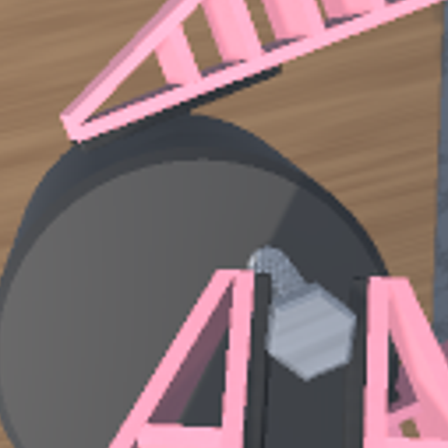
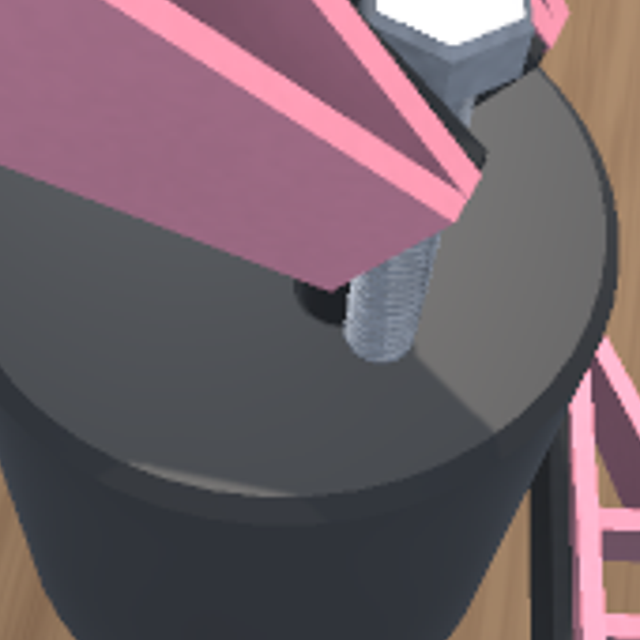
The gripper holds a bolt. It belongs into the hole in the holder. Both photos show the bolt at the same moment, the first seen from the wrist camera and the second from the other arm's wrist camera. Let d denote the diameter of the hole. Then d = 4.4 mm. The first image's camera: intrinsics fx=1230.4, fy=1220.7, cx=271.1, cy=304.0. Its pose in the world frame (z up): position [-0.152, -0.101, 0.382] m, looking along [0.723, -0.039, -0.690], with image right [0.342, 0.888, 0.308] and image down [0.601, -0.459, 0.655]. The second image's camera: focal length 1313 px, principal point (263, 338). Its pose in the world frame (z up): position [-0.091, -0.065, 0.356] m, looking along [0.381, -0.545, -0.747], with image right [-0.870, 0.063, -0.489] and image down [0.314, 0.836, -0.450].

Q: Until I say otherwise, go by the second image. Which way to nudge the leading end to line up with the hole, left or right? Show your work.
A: Leading end at (379, 333), hole at (339, 288)
Gap along the axis ≈ 0.3 mm
Pushed straight in, it lands at (378, 337)
Its miss has a component of 46.3 px right
Scale that way ≈ 18.04 px/mm
Offset = 46.3 / 18.04 = 2.6 mm
Answer: left
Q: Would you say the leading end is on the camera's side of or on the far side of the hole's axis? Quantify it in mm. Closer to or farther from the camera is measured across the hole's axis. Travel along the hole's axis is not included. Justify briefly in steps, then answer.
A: The second image: leading end at (379, 333), hole at (339, 288)
The first image: leading end at (267, 266), hole at (245, 298)
Let g be the gap along the axis, d the offset away from the second image's camera, and s the offset to the right in the second image
s ≈ 2.6 mm
In the second image it looks -2.2 mm out along the axis: 0.54 g + 0.84 d - 0.03 s = -2.2
In the first image it looks 3.2 mm across the axis (right is positive): -0.98 d + 0.22 s = 3.2
Solving: g = 0.2 mm, d = -2.7 mm
Answer: camera's side, 2.7 mm
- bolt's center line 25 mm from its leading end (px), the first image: (311, 333)
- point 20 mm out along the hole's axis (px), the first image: (274, 354)
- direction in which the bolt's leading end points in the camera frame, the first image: [-0.14, -0.23, 0.96]
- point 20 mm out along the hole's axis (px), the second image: (375, 38)
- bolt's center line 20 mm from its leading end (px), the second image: (428, 90)
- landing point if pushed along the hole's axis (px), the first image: (267, 266)
